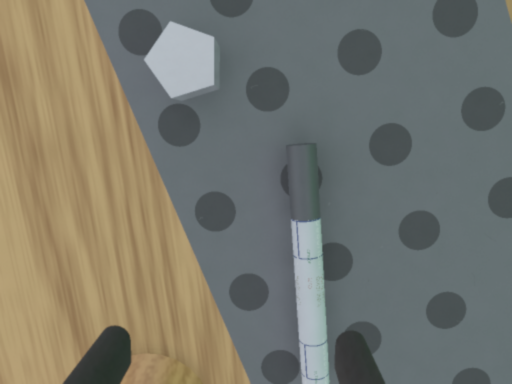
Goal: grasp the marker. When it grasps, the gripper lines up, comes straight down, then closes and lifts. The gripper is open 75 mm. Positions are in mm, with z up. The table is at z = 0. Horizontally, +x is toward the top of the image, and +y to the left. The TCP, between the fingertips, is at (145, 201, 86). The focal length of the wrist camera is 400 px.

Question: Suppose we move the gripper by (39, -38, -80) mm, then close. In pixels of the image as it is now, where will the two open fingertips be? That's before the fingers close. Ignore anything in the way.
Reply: (243, 203) and (379, 205)

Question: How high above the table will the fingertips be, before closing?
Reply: 6 mm

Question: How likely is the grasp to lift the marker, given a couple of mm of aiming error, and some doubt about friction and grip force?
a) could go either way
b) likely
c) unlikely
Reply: b
